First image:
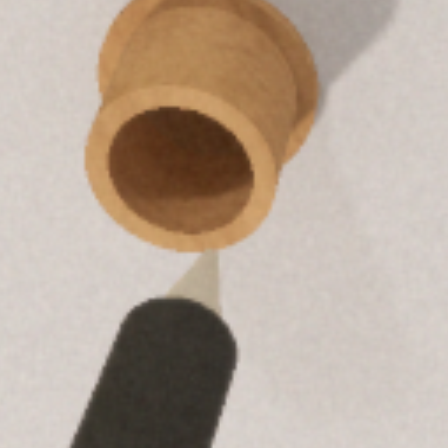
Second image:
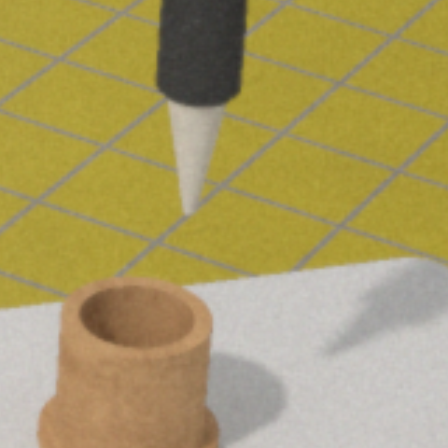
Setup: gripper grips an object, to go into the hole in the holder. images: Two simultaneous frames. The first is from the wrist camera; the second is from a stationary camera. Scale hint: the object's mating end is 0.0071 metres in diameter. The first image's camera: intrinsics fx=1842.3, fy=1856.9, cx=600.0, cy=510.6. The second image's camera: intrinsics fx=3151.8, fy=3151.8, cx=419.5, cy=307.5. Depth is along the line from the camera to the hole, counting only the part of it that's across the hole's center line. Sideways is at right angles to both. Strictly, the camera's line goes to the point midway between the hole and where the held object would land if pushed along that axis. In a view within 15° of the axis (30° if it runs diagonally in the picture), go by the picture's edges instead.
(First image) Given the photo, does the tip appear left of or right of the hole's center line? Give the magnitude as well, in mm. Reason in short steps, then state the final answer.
Tip at (211, 256), hole at (180, 172)
Gap along the axis ≈ 14.8 mm
Pushed straight in, it lands at (235, 170)
Its miss has a component of 51.5 px right
Scale that way ≈ 10.8 px/mm
Offset = 51.5 / 10.8 = 4.8 mm
Answer: 4.8 mm right
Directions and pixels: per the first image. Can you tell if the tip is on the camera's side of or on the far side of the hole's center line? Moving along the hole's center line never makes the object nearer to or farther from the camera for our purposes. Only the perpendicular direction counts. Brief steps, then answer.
The first image: tip at (211, 256), hole at (180, 172)
The second image: tip at (189, 211), hole at (137, 316)
Let g be the gap along the axis, d the offset away from the first image's camera, and s the offset to the right in the first image
s ≈ 4.8 mm
In the first image it looks 6.1 mm out along the axis: 0.54 g + 0.84 d - 0.02 s = 6.1
In the second image it looks 12.7 mm out along the axis: 0.84 g - 0.51 d - 0.17 s = 12.7
Solving: g = 14.8 mm, d = -2.1 mm
Answer: camera's side
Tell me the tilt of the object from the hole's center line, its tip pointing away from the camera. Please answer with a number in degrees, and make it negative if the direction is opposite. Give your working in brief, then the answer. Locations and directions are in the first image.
Tip at (211, 256)
20 mm back along its center line: (168, 374)
If it were straight, that would be at (172, 393)
The difference has a component of 16.3 px towards the camera
At about 9.65 px/mm, that's 16.3 / 9.65 = 1.7 mm
Its rear end leans asin(1.7 / 20) = 5° that way, so its tip points away from the camera
Answer: 5
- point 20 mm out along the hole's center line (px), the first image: (142, 291)
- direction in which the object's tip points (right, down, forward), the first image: [0.00, -0.58, 0.81]
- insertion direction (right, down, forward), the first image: [0.00, -0.66, 0.75]
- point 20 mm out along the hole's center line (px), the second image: (147, 172)
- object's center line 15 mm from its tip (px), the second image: (197, 94)
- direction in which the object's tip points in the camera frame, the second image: [-0.10, 0.89, 0.45]
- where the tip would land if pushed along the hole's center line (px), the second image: (180, 317)
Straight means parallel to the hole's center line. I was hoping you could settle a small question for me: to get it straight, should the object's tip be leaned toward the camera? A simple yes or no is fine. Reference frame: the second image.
No
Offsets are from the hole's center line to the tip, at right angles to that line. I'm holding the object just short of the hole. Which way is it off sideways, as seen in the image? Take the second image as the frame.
Right.
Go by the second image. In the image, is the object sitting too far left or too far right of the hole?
Right
